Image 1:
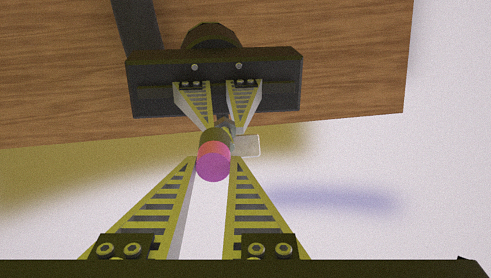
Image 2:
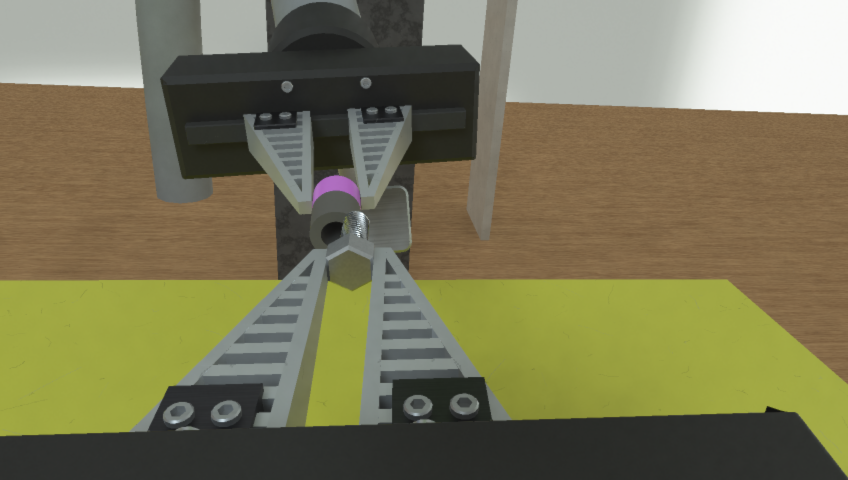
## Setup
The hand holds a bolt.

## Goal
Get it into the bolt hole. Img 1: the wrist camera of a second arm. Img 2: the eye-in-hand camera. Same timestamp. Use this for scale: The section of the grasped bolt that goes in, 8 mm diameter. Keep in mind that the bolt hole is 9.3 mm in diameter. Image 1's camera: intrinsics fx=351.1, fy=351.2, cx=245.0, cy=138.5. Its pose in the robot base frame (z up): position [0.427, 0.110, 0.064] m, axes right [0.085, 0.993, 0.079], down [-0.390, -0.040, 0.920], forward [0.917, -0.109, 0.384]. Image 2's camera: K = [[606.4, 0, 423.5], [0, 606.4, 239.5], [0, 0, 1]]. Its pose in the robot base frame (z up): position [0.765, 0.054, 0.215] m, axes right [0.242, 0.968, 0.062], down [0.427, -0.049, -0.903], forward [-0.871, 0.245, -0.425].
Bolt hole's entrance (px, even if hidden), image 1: [215, 140]
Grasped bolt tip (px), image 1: [227, 147]
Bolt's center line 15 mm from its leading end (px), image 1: [225, 135]
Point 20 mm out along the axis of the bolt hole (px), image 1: [216, 125]
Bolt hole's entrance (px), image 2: [335, 234]
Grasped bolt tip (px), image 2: [356, 221]
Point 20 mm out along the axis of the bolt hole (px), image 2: [335, 269]
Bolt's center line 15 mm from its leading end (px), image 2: [353, 246]
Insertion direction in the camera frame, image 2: [-0.11, -0.50, 0.86]
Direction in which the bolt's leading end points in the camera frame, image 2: [-0.04, -0.49, 0.87]
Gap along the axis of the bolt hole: 1.7 mm
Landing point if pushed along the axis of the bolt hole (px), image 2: [356, 219]
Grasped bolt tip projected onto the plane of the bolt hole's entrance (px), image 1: [227, 149]
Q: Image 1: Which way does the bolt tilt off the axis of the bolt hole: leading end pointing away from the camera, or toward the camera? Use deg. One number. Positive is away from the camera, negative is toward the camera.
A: -1
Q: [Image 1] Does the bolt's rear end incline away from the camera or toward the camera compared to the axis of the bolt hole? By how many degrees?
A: 1 degree away
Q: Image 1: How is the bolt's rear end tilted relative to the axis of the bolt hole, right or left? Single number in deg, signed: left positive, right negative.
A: 4
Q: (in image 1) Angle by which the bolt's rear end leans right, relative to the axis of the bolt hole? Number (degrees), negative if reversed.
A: -4
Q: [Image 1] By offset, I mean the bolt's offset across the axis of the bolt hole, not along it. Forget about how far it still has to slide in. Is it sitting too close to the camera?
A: No
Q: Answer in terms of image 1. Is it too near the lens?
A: No
